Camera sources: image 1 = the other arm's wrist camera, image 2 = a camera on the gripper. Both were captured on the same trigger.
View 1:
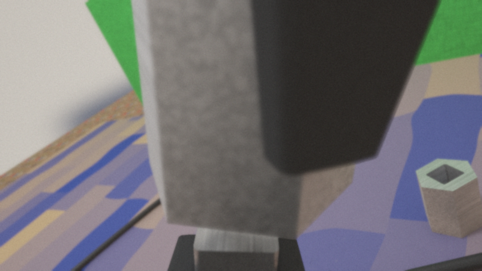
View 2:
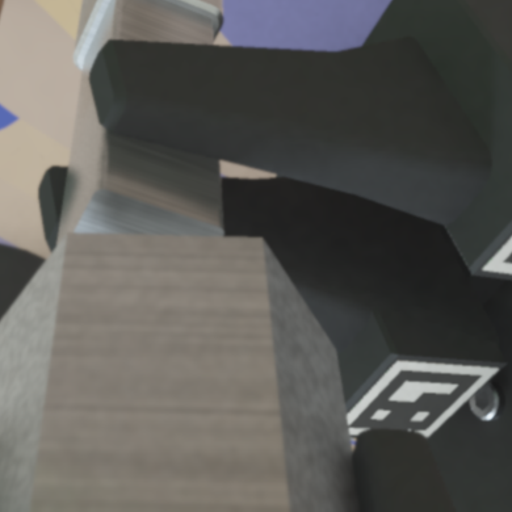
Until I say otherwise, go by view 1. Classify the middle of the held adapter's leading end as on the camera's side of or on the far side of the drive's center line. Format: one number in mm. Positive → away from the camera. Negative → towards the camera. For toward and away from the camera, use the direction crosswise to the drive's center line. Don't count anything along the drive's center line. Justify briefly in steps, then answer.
View 1: leading end at (246, 174), drive at (237, 223)
View 2: leading end at (161, 341), drive at (136, 254)
Let g be the gap along the axis, d the offset away from view 1's camera, and s the offset to the right in view 1
s ≈ 1.3 mm
In view 1 it looks 6.9 mm out along the axis: 0.77 g + 0.63 d - 0.01 s = 6.9
In view 2 it looks 2.4 mm across the axis (right is positive): -0.94 d + 0.34 s = 2.4
Solving: g = 10.7 mm, d = -2.1 mm
=> -2.1
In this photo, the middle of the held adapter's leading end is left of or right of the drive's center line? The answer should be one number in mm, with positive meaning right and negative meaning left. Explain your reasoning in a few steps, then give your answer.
Leading end at (246, 174), drive at (237, 223)
Gap along the axis ≈ 10.7 mm
Pushed straight on, it lands at (245, 232)
Its miss has a component of 8.1 px right
Scale that way ≈ 6.25 px/mm
Offset = 8.1 / 6.25 = 1.3 mm
=> +1.3
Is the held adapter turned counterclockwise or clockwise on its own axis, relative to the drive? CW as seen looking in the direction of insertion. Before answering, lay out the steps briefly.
Across its leading end, its midline runs from (157, 190) to (322, 159)
Matched to the drive, that would run from (158, 171) to (335, 176)
So it's rolled about 22° counterclockwise
=> counterclockwise
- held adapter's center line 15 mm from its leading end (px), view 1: (249, 72)
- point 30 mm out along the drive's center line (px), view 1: (240, 33)
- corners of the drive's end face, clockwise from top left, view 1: (203, 199), (274, 201), (279, 252), (192, 250)
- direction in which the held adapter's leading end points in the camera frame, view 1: [-0.02, 0.90, 0.44]
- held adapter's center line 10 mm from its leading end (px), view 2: (159, 445)
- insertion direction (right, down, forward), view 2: [0.02, -0.64, 0.77]
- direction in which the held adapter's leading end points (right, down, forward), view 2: [0.02, -0.64, 0.77]
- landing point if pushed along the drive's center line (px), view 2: (162, 252)
